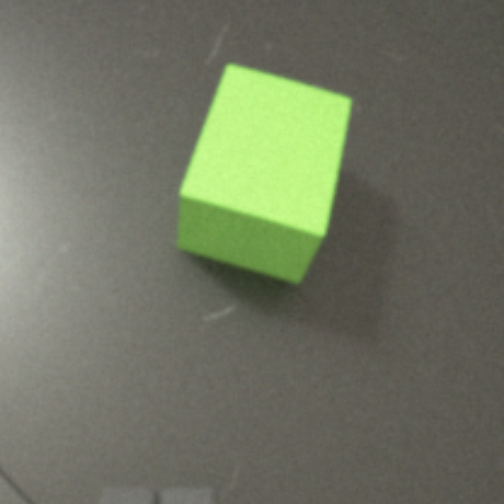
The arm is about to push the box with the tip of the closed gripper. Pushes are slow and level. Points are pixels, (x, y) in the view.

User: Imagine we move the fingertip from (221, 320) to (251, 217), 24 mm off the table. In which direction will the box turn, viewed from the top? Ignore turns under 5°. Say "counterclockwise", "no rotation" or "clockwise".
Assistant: no rotation
